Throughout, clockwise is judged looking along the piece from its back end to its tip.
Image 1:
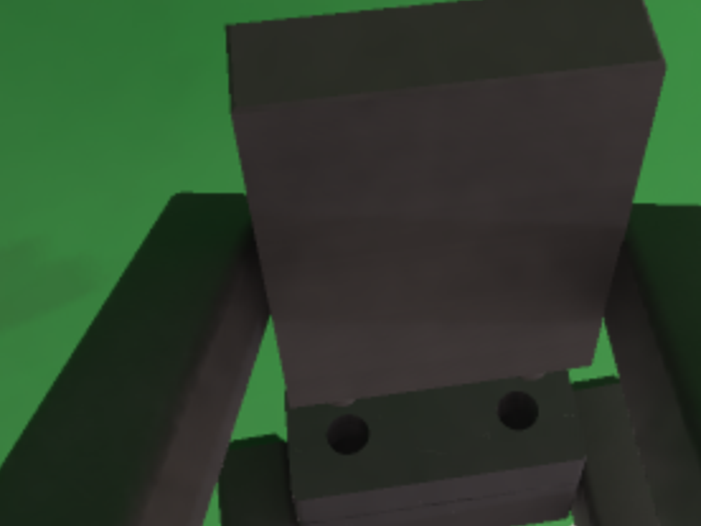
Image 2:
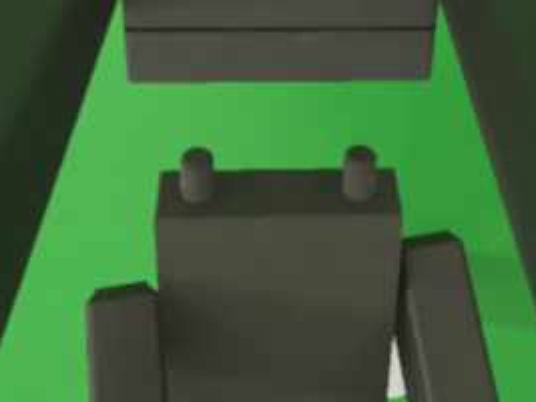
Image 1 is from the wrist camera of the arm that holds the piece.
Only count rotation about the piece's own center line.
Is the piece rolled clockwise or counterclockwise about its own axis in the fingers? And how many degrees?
10° counterclockwise
